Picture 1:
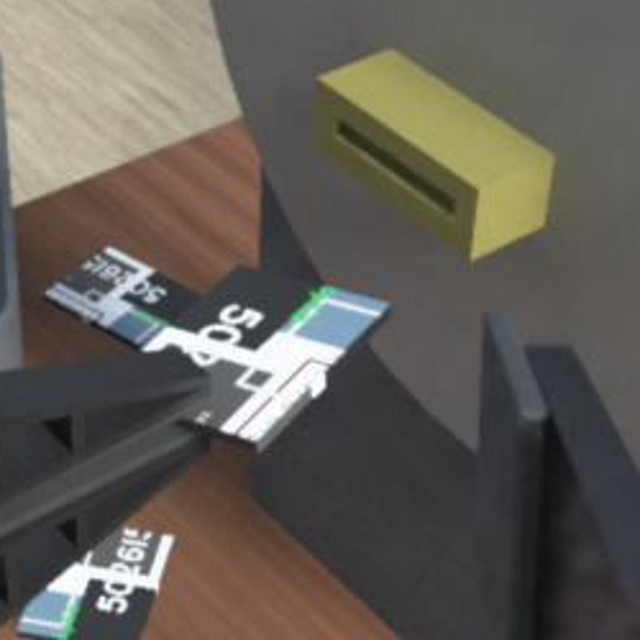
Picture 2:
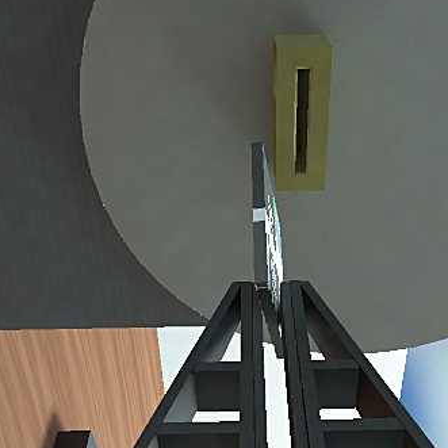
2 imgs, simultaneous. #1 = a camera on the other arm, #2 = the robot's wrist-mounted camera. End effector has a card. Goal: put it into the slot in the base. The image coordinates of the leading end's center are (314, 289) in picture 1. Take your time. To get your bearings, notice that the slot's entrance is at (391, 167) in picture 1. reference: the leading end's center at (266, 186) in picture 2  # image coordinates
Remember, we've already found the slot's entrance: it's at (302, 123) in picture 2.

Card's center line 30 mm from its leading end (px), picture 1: (186, 411)

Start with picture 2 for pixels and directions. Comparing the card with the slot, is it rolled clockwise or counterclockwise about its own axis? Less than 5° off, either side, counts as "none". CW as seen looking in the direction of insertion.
Counterclockwise

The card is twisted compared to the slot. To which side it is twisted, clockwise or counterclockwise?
Counterclockwise
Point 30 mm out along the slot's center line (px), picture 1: (217, 243)

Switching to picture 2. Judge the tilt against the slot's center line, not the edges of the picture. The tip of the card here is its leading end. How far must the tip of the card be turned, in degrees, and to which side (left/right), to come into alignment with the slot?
3 degrees, left

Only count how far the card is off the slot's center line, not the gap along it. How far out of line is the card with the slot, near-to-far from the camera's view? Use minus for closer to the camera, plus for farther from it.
+5.0 mm

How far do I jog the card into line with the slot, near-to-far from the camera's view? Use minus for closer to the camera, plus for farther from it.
-5.0 mm

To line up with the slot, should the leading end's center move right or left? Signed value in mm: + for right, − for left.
9.7

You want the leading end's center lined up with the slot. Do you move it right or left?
Right
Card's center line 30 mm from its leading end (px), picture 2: (272, 314)
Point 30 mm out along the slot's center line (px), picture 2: (317, 180)

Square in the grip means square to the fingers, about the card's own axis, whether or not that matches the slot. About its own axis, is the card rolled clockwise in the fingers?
No
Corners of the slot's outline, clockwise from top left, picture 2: (297, 69), (309, 69), (306, 173), (295, 173)
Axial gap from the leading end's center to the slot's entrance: 18.6 mm
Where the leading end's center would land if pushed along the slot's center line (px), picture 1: (417, 240)

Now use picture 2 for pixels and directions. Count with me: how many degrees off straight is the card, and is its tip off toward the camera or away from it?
19 degrees, toward the camera.

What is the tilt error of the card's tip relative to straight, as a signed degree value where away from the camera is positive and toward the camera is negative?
-19°
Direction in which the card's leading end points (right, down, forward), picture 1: [0.55, -0.52, 0.65]
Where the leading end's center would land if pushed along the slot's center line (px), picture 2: (263, 151)
